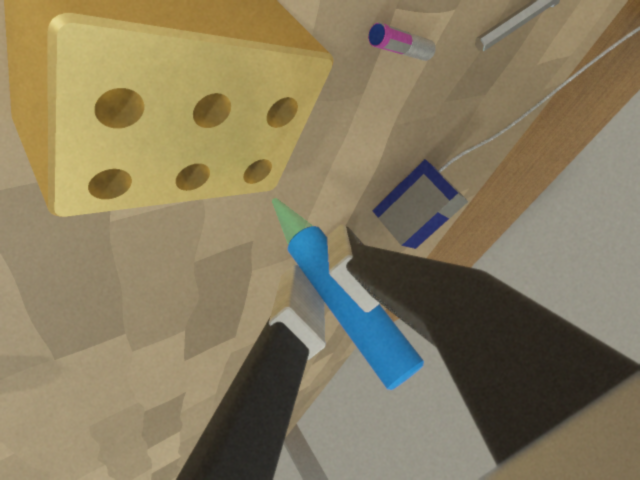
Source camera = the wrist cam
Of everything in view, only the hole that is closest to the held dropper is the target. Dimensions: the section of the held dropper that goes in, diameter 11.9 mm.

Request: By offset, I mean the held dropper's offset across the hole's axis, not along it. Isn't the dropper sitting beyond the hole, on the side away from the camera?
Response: Yes
